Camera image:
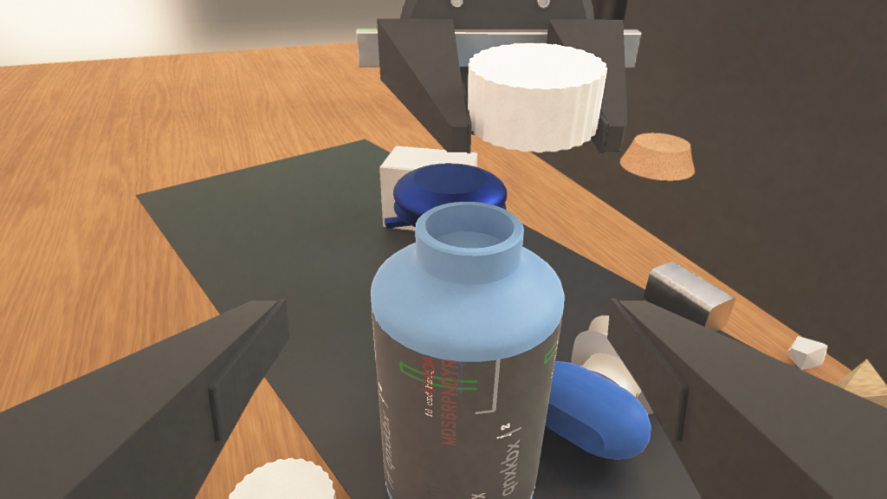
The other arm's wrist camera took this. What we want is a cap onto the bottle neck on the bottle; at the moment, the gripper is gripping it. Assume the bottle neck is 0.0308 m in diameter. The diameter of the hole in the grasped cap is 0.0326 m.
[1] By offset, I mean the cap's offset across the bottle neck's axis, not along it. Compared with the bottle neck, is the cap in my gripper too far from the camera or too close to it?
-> It's too far from the camera.
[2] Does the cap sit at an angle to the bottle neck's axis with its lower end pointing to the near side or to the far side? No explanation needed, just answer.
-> far side
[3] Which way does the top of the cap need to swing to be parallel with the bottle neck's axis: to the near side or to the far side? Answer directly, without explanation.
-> far side
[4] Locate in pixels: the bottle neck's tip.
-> (469, 225)
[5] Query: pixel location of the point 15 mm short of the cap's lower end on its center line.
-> (536, 69)
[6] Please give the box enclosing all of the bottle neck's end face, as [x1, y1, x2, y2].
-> [417, 201, 521, 252]
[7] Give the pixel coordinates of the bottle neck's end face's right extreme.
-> (521, 228)
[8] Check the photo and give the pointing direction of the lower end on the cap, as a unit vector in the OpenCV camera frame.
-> [0.01, 0.79, 0.61]
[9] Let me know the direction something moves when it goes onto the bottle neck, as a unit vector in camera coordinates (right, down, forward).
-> [-0.01, 0.84, 0.54]
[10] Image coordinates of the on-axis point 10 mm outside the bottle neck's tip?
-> (470, 193)
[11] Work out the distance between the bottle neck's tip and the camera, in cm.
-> 15.5 cm
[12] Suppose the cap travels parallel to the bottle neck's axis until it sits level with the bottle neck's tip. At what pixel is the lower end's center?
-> (523, 202)
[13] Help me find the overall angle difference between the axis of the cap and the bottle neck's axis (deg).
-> 6°
